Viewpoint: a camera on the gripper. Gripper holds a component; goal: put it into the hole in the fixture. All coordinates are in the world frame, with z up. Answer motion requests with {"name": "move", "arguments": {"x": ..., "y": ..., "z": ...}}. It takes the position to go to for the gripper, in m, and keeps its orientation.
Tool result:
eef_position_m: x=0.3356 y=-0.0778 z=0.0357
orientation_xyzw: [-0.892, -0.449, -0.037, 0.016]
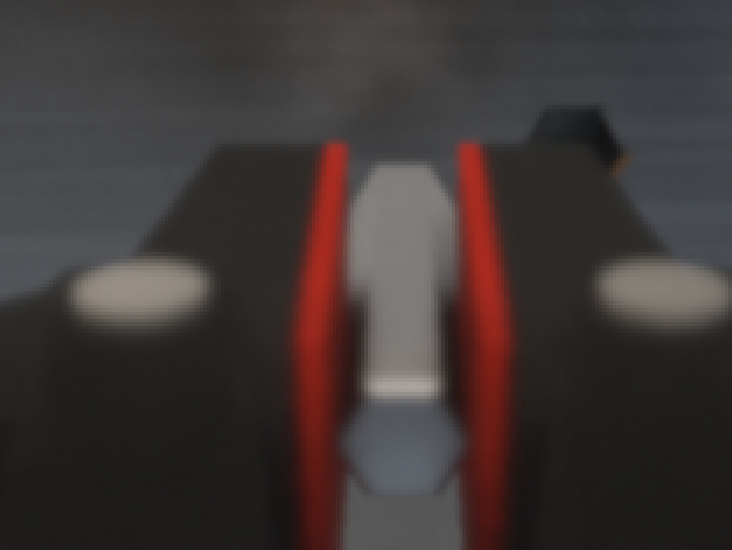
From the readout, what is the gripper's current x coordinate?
0.3356 m
